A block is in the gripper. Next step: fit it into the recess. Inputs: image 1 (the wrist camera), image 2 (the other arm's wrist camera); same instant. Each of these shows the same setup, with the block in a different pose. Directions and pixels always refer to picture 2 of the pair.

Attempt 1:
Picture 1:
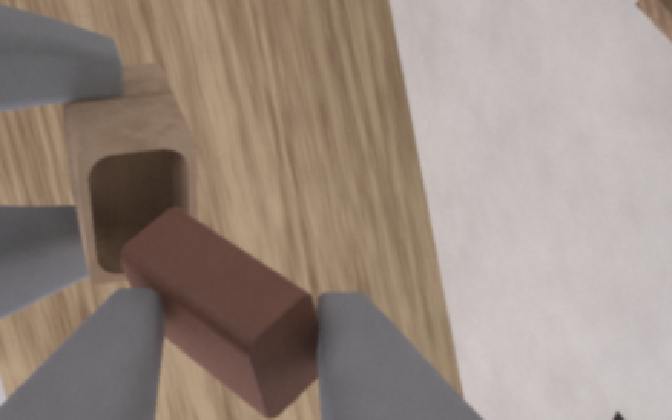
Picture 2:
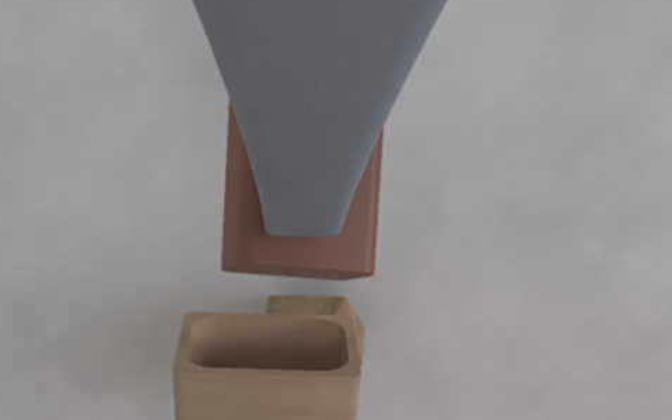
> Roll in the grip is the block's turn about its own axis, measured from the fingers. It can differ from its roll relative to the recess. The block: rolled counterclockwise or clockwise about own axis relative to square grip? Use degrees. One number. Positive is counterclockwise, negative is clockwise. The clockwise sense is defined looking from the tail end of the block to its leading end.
+16

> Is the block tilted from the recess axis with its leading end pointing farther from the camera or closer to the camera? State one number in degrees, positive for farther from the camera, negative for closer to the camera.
-29

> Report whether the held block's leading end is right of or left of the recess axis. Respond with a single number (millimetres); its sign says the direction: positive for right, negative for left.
+3.6

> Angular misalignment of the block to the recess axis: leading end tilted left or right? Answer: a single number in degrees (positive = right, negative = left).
-1

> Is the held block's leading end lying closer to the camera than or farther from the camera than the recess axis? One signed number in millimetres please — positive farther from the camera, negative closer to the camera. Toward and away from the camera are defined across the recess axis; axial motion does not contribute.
+1.5

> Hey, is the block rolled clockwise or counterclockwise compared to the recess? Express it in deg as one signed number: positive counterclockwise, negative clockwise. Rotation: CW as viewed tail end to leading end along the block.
+17

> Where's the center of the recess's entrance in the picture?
[267, 342]

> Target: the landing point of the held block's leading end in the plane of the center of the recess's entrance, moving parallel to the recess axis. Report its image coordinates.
[293, 337]

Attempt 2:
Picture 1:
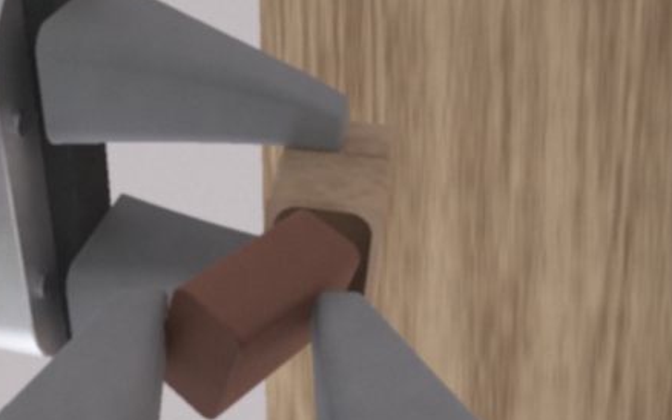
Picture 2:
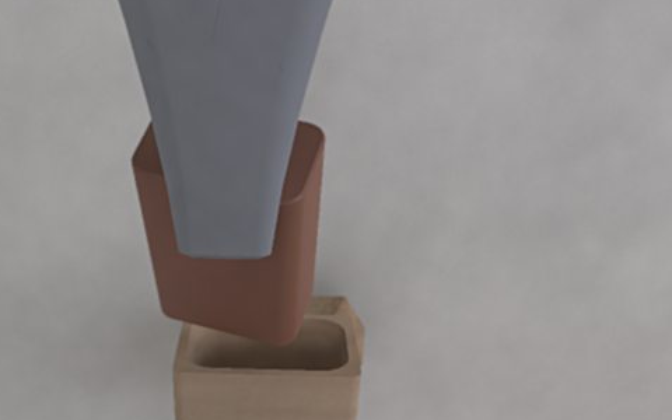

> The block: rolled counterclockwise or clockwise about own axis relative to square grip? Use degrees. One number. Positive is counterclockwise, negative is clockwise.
-17

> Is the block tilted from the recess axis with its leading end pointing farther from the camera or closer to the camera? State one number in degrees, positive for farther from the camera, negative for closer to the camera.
+29

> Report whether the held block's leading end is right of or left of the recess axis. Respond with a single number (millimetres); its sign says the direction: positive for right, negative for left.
-4.3

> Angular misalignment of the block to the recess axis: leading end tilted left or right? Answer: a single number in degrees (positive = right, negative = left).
+2

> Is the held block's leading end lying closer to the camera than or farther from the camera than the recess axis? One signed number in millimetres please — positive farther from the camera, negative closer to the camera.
-0.2

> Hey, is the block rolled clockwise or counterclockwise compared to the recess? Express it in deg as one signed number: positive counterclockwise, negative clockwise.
-16

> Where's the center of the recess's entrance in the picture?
[267, 342]

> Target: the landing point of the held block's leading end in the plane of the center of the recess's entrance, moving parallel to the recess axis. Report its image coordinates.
[236, 342]
